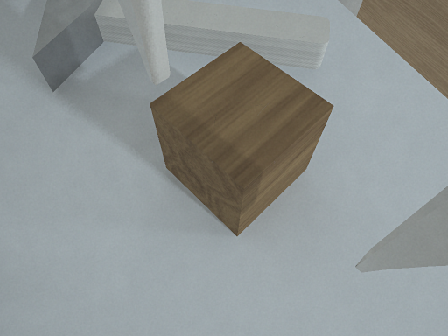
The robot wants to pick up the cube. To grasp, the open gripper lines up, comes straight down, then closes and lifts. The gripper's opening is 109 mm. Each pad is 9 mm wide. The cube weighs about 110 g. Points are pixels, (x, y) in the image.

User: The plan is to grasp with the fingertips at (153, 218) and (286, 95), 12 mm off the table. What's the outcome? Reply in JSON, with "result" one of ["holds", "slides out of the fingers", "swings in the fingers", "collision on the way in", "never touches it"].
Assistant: {"result": "holds"}
